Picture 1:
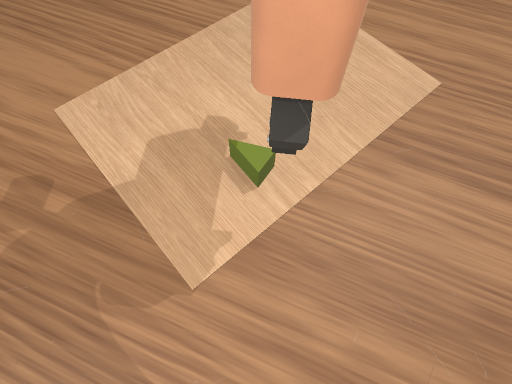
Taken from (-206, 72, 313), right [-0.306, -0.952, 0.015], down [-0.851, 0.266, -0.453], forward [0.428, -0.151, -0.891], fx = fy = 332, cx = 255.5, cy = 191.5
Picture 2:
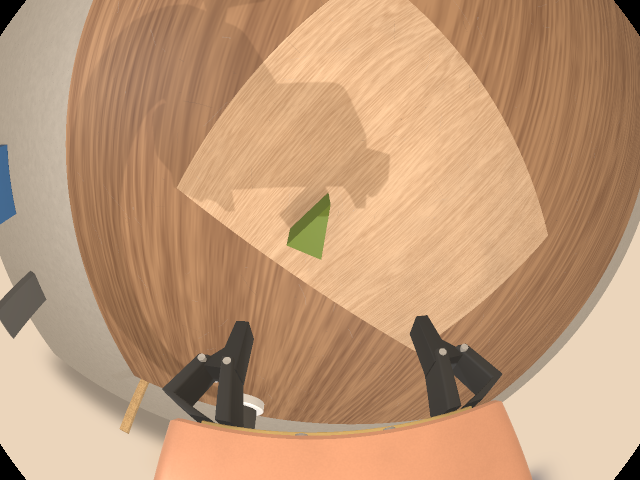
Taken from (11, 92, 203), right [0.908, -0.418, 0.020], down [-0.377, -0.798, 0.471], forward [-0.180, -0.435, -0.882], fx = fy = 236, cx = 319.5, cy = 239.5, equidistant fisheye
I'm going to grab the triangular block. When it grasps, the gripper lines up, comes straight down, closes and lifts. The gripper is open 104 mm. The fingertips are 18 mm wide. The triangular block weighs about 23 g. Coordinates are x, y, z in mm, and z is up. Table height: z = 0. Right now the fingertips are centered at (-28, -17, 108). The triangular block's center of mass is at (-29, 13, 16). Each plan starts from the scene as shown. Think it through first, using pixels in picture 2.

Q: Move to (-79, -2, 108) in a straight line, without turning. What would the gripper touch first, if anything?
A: Path of the gripper's tip: (333, 331) to (252, 337)
Height above the table: 108 mm to 108 mm
Nothing is in the way.
Answer: Nothing

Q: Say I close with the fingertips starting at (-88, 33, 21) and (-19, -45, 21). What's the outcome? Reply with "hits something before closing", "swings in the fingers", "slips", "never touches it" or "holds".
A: Open fingertips: (243, 238) and (347, 276)
Their height above the table: 21 mm
Way in: clear.
Between the pads: nothing. They close 5 mm to the side of it.
Answer: never touches it

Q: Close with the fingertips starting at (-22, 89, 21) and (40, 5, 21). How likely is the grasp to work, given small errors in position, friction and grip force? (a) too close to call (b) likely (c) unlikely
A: Open fingertips: (278, 147) and (390, 207)
Their height above the table: 21 mm
Way in: clear.
Between the pads: nothing. They close 10 mm to the side of it.
Answer: c
